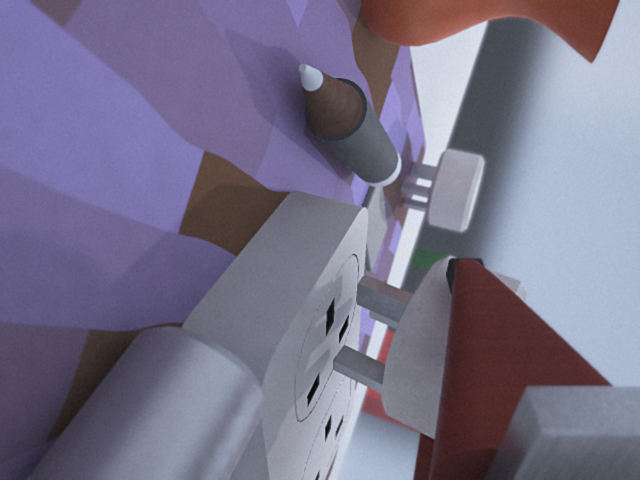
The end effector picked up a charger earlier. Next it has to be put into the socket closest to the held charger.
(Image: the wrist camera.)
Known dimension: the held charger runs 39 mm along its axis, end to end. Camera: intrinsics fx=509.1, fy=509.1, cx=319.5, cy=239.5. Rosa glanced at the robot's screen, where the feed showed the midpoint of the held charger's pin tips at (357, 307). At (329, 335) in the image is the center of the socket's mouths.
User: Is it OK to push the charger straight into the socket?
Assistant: No. Swing the charger's tail end 6° toward the top of the picture and 5° further from the camera, pivoting on its leading end. Move the charger 9.5 mm toward the bottom of the picture and 7.9 mm nearer to the camera. Then guide it straight in.

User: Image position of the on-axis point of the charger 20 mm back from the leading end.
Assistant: (425, 337)

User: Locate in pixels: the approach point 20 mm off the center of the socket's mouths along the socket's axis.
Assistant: (403, 360)

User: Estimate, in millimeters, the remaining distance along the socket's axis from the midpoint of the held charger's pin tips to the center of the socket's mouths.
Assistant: 3.4 mm

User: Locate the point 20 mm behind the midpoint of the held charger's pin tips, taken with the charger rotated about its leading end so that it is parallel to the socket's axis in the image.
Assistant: (428, 329)

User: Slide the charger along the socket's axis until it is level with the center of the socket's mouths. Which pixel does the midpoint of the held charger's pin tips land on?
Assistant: (346, 304)
